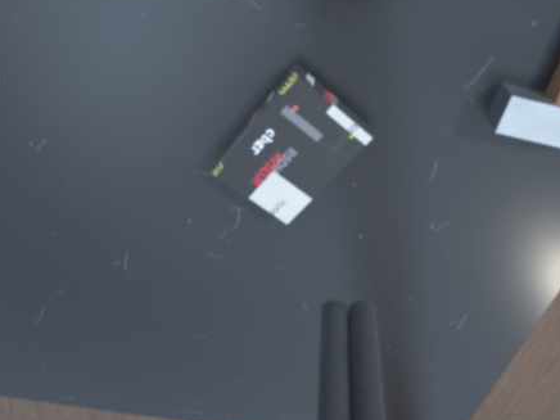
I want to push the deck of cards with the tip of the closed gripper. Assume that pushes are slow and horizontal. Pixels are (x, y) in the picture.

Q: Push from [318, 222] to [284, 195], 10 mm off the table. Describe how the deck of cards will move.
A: It slides, and turns clockwise by about 20° (seen from above).
